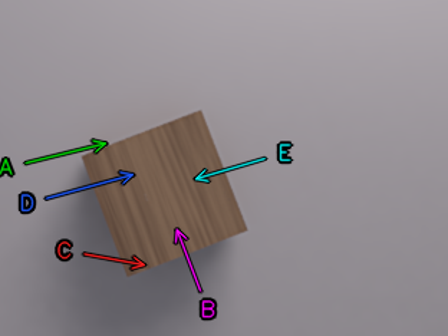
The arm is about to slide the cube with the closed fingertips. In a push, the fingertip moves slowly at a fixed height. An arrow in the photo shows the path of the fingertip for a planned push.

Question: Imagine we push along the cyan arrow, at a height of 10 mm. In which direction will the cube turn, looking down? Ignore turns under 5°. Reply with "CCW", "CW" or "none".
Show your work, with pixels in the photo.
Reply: The push goes from [265, 158] to [195, 178].
In the photo, it goes mostly left.
The center of mass is at [163, 189].
The push's line passes through the center of mass.
Pushing left, through the center of mass, slides it with almost no turn.
Answer: none
